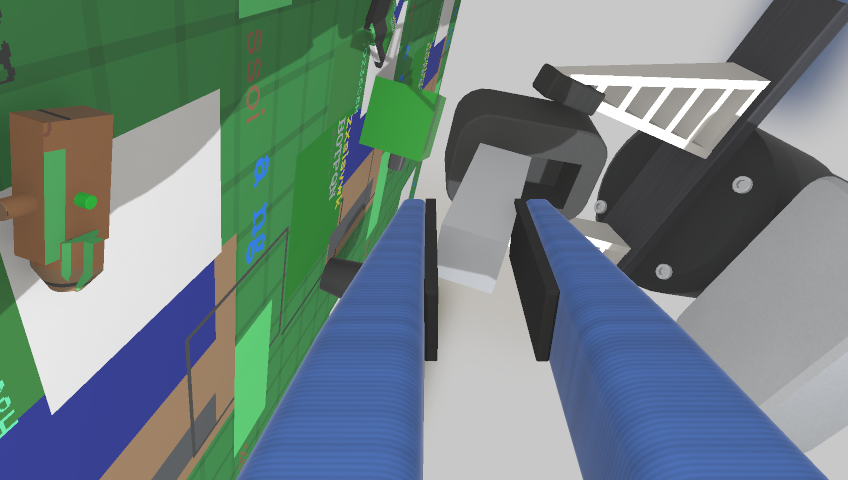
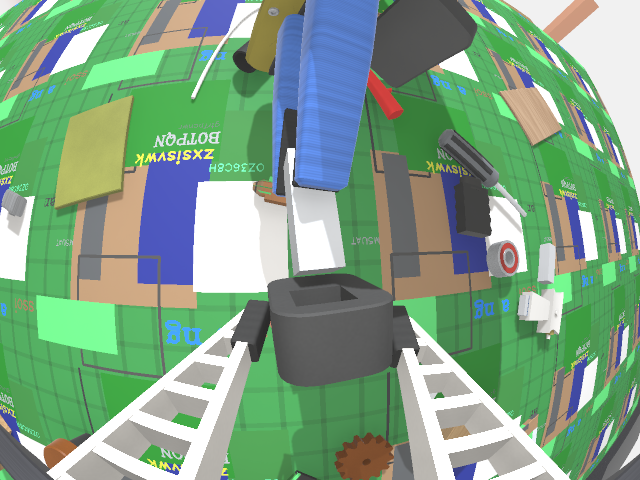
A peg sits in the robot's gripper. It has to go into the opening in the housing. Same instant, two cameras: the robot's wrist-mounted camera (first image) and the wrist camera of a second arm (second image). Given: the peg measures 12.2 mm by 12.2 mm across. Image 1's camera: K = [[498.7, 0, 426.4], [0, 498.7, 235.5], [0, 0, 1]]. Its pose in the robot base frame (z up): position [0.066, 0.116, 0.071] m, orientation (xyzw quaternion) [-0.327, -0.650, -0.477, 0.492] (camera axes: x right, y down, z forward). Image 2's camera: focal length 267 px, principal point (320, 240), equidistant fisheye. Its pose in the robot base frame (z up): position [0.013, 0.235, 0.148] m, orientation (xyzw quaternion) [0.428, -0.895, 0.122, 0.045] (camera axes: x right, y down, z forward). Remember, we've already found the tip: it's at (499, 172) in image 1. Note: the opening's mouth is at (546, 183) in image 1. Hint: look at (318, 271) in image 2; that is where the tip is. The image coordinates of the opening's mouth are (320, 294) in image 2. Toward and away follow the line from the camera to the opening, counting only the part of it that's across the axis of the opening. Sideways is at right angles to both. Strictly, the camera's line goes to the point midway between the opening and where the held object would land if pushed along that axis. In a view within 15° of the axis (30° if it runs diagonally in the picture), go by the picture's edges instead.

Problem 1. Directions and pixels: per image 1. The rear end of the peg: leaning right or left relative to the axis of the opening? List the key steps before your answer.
Tip at (499, 172)
30 mm back along its center line: (473, 243)
If it were straight, that would be at (516, 253)
The difference has a component of 38.2 px left
At about 5.28 px/mm, that's 38.2 / 5.28 = 7.2 mm
Its rear end leans asin(7.2 / 30) = 14° that way, so its tip points right
Final answer: left

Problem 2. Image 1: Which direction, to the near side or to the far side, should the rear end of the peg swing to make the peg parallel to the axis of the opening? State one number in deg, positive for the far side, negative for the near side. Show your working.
Tip at (499, 172)
30 mm back along its center line: (473, 243)
If it were straight, that would be at (516, 253)
The difference has a component of 16.9 px to the near side
At about 4.07 px/mm, that's 16.9 / 4.07 = 4.2 mm
Its rear end leans asin(4.2 / 30) = 8° that way, so its tip points to the far side
Final answer: 8

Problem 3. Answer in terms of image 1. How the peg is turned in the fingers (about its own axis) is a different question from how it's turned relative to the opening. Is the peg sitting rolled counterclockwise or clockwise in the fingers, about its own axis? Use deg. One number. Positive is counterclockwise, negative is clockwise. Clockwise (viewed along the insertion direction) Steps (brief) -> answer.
Across its tip, its midline runs from (474, 165) to (524, 179)
Square in the fingers, that would run from (474, 169) to (524, 175)
So it's rolled about 10° clockwise
Final answer: -10

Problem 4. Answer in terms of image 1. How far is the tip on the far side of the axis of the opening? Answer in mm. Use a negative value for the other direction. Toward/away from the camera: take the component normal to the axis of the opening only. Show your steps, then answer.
Image 1: tip at (499, 172), opening at (546, 183)
Image 2: tip at (318, 271), opening at (320, 294)
Let g be the gap along the axis, d the offset away from image 1's camera, and s the offset to the right in image 1
s ≈ -10.1 mm
In image 1 it looks -6.2 mm out along the axis: 0.56 g + 0.83 d + 0.06 s = -6.2
In image 2 it looks 6.5 mm out along the axis: 0.96 g - 0.18 d - 0.19 s = 6.5
Solving: g = 3.1 mm, d = -8.8 mm
Final answer: -8.8

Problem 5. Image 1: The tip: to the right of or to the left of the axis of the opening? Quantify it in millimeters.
10.1 mm left

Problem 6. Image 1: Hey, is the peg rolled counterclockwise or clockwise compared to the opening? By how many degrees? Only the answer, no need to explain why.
2 degrees counterclockwise
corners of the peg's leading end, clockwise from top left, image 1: (480, 142), (531, 157), (517, 201), (469, 186)
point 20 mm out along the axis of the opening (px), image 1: (563, 232)
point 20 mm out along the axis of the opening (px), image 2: (315, 206)
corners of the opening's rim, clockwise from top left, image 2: (288, 291), (340, 285), (358, 298), (296, 306)
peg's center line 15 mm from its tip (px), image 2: (311, 219)
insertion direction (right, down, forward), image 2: [0.06, 1.00, 0.06]
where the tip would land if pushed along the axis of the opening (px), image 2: (318, 282)
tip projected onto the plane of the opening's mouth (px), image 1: (497, 166)
